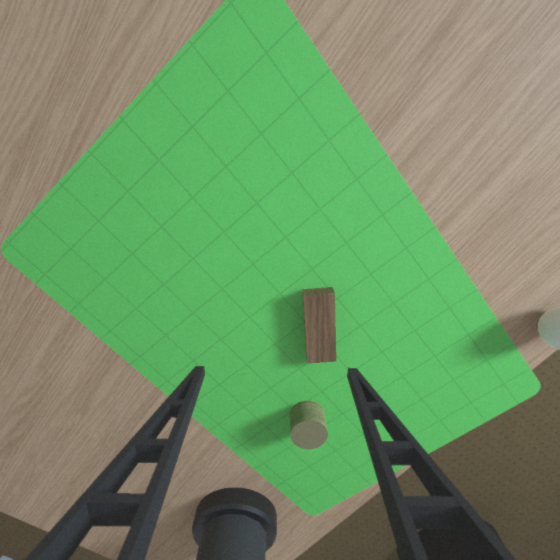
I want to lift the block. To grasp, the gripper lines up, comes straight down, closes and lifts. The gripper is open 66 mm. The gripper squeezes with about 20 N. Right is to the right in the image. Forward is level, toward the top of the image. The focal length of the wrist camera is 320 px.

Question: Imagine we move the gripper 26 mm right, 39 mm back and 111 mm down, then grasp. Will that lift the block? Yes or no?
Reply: Yes
